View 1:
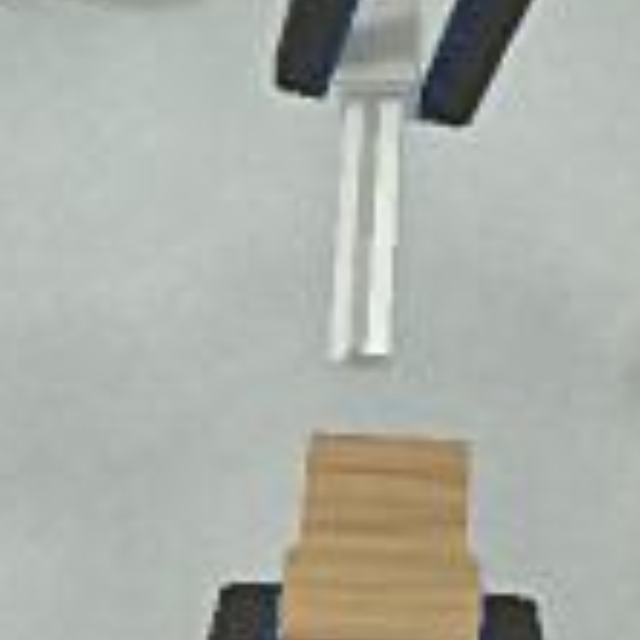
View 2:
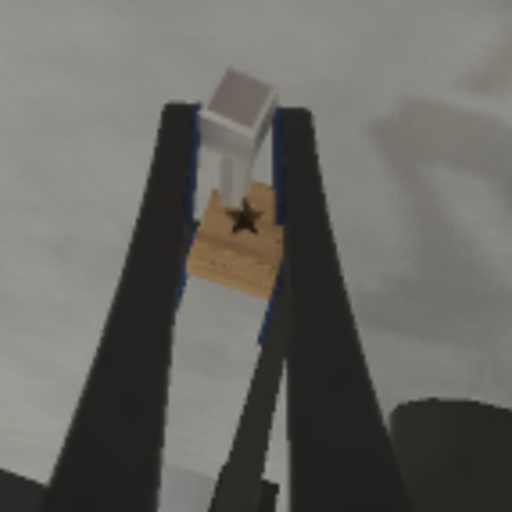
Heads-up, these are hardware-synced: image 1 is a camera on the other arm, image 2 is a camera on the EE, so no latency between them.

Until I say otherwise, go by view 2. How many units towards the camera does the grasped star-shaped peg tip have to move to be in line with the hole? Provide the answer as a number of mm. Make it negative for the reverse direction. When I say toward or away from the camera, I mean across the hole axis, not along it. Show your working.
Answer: View 2: tip at (232, 195), hole at (245, 217)
View 1: tip at (362, 362), hole at (387, 454)
Let g be the gap along the axis, d the offset away from view 2's camera, and s the offset to the right in view 2
s ≈ -3.4 mm
In view 2 it looks 4.1 mm out along the axis: 0.3 g + 0.95 d + 0.03 s = 4.1
In view 1 it looks 10.8 mm out along the axis: 0.97 g - 0.24 d - 0.05 s = 10.8
Solving: g = 11.2 mm, d = 0.9 mm
Answer: 0.9
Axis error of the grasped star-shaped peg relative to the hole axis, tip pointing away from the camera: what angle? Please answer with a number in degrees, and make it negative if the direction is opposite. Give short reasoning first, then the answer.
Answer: Tip at (232, 195)
50 mm back along its center line: (239, 99)
If it were straight, that would be at (242, 95)
The difference has a component of 3.5 px towards the camera
At about 5.55 px/mm, that's 3.5 / 5.55 = 0.6 mm
Its back end leans asin(0.6 / 50) = 1° that way, so its tip points away from the camera
Answer: 1
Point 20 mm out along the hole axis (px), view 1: (396, 295)
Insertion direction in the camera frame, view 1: [-0.04, 0.93, -0.35]
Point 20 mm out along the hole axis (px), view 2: (249, 186)
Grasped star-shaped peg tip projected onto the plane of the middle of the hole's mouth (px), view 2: (230, 211)
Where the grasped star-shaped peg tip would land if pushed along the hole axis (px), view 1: (356, 453)
